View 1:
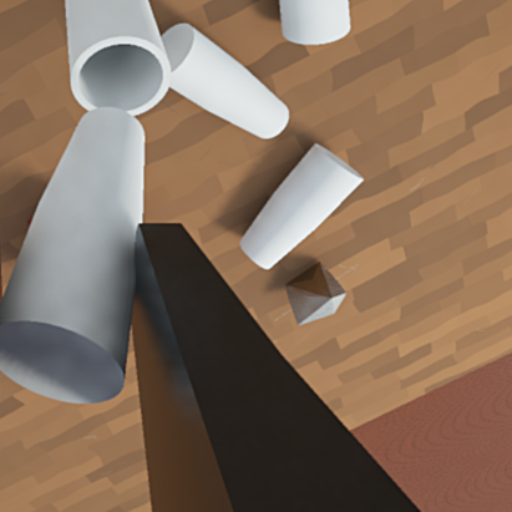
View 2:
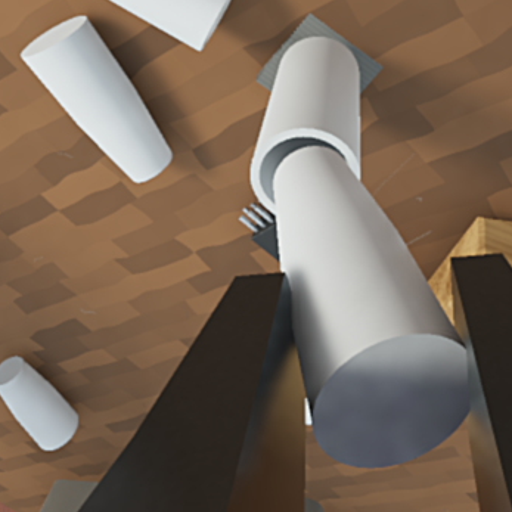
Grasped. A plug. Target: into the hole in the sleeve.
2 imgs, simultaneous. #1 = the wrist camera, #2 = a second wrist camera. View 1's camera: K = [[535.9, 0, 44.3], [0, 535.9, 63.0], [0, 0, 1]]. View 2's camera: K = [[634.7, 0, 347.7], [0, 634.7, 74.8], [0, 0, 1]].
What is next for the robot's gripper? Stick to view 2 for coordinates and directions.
Swing the plug's rear end 15 degrees left and 4 degrees farther from the camera, pivoting on its tip. Move the plug 1.2 mm left and 5.9 mm farther from the camera. Then push it straight in.
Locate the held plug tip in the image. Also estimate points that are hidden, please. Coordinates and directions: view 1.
[110, 133]
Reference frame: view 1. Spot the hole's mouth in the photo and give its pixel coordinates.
[120, 79]
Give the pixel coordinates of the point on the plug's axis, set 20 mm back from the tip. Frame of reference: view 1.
[90, 214]
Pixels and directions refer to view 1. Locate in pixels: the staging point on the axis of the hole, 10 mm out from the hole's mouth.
[127, 111]
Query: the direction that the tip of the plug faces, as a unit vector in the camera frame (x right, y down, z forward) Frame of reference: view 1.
[0.26, -0.54, 0.80]
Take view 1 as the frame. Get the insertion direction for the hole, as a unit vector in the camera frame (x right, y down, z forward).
[0.00, -0.56, 0.83]
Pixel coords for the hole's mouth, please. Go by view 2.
[305, 177]
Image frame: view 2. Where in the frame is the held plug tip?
[311, 180]
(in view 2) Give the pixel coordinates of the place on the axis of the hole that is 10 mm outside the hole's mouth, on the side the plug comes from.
[301, 209]
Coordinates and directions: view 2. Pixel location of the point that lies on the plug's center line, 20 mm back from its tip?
[341, 256]
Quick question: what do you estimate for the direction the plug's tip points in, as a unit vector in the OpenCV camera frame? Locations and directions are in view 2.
[-0.25, -0.36, 0.90]
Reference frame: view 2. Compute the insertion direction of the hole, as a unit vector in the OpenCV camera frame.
[0.01, -0.40, 0.92]
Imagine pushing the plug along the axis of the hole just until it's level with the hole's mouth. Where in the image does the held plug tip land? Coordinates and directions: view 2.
[315, 149]
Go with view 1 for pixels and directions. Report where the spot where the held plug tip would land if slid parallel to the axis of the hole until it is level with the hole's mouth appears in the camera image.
[105, 100]
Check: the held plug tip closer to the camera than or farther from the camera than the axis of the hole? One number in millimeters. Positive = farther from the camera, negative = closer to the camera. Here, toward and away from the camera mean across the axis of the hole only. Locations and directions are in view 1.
+4.7
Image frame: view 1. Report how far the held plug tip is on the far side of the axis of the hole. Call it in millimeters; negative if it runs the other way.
+4.7
